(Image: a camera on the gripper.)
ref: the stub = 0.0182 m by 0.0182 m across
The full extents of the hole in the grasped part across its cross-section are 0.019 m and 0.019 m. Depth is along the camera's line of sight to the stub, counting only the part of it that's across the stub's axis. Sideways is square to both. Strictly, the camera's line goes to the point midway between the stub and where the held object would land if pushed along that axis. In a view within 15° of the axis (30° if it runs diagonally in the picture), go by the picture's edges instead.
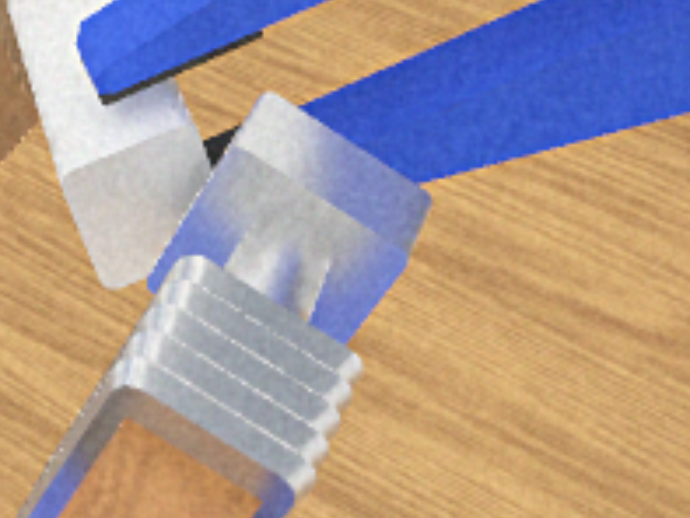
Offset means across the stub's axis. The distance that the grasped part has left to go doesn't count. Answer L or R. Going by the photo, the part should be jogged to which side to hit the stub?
L
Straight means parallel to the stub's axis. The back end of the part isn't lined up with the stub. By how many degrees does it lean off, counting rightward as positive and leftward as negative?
-28°
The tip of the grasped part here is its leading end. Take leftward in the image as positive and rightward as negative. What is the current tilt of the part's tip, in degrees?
-28°
